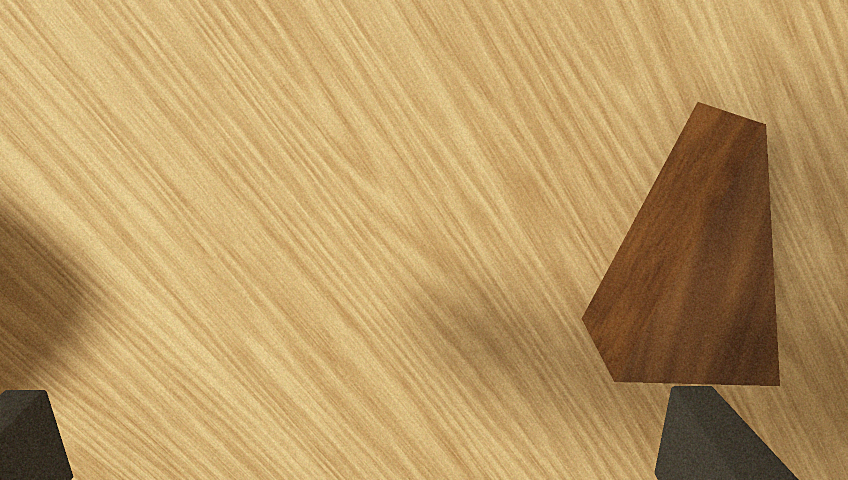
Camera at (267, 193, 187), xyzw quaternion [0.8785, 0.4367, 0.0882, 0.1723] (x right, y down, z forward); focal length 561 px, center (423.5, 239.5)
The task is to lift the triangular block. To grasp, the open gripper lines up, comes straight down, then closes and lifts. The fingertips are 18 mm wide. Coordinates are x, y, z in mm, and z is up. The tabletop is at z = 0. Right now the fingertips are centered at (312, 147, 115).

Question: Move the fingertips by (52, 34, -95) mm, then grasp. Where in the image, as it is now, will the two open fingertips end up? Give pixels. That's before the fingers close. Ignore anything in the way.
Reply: (422, 284) and (715, 283)

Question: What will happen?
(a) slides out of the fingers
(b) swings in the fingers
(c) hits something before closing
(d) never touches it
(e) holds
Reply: c

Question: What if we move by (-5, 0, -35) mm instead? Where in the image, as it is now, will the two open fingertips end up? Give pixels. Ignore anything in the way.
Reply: (137, 310) and (588, 307)
